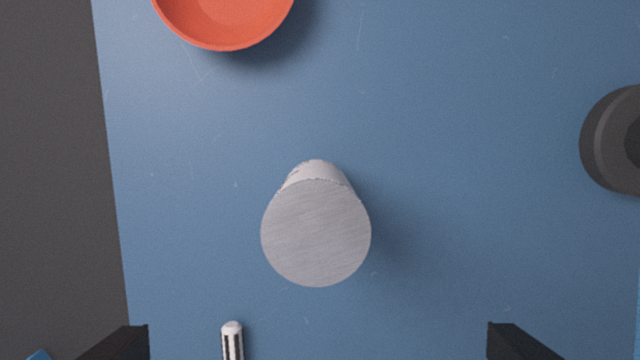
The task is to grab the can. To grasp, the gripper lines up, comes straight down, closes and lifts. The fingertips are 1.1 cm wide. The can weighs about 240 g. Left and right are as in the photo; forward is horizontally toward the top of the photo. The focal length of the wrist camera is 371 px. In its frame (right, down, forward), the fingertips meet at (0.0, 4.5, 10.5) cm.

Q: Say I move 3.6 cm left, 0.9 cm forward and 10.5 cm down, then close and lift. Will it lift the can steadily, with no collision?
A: No.
